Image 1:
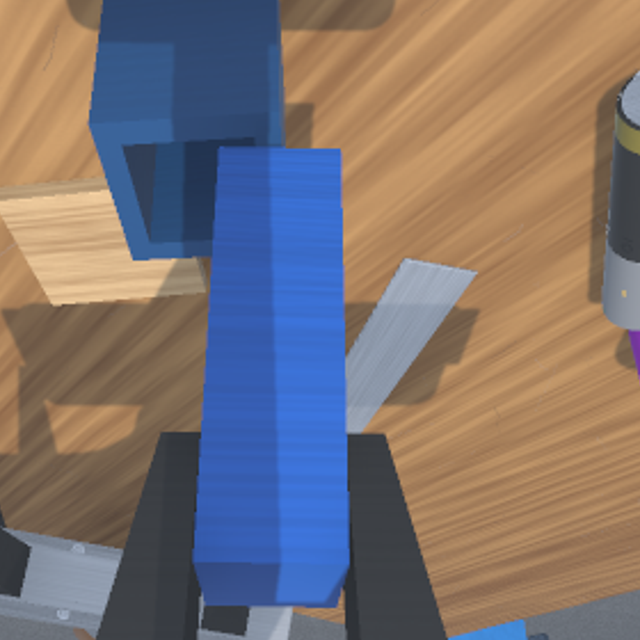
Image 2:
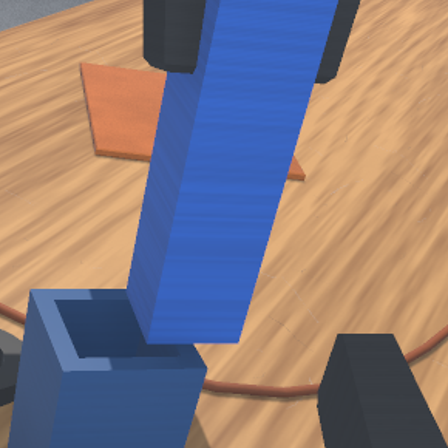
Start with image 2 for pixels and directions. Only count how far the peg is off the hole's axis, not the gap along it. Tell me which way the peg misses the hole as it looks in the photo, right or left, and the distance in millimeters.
Right, 13 millimeters
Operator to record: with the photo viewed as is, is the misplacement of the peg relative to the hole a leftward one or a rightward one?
Rightward
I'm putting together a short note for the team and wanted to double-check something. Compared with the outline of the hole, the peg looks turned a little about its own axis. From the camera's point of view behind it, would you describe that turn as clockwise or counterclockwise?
Clockwise
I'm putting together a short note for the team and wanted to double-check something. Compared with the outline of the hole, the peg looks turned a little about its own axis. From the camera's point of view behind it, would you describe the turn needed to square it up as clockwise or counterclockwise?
Counterclockwise
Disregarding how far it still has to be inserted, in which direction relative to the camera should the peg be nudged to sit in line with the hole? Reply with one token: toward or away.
toward
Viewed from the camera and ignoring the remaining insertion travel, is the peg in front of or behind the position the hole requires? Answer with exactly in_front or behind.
behind
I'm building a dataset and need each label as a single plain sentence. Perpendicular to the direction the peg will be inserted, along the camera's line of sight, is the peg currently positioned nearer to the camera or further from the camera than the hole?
It is positioned further from the camera.
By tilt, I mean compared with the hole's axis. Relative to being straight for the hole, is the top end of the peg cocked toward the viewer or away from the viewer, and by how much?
Toward the viewer, 1.6°
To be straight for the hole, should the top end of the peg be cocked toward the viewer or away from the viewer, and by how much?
Away from the viewer, 1.6°
